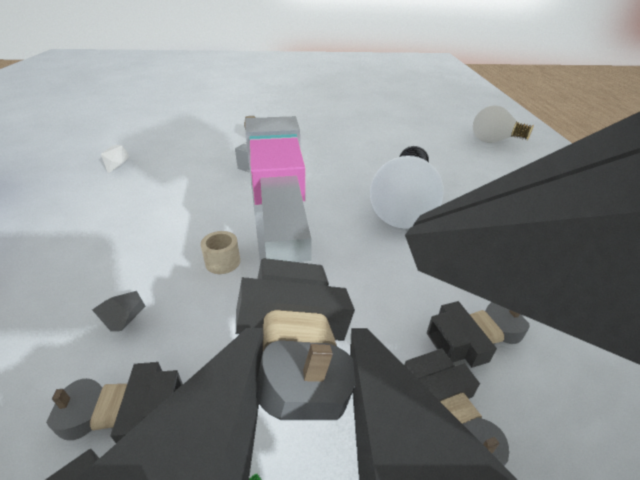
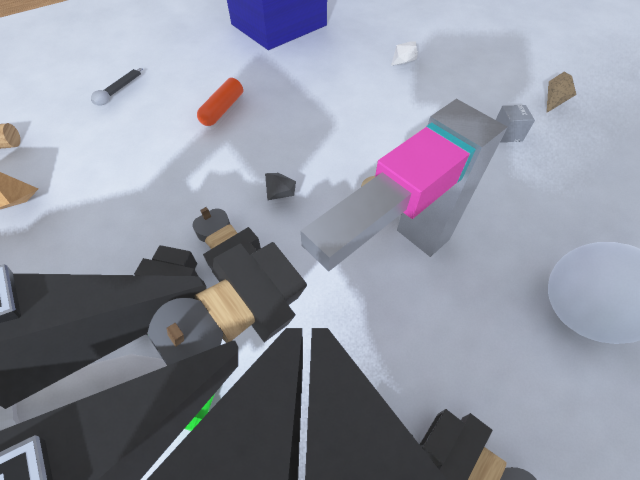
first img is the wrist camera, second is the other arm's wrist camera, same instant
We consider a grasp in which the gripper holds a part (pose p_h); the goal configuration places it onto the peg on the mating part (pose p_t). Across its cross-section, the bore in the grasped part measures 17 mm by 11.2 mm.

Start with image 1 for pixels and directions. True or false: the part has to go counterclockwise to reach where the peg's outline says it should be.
True.
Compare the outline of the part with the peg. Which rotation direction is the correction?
Counterclockwise
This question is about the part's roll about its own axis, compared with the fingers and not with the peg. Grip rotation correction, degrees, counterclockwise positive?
+14°
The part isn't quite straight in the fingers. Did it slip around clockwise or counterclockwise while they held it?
It slipped around clockwise, 14 degrees.
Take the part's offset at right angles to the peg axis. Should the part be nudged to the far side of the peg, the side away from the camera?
No
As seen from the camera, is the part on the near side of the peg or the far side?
far
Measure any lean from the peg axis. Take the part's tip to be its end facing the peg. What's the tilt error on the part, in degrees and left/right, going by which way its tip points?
2° left
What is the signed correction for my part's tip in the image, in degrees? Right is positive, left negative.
2°
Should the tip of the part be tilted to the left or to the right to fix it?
The tip should be tilted to the right.
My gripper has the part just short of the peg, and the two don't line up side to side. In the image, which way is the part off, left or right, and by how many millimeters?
Left, 1.4 mm
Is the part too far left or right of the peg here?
left
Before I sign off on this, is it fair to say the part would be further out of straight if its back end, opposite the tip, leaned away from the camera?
No
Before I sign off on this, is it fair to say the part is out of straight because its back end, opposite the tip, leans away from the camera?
No
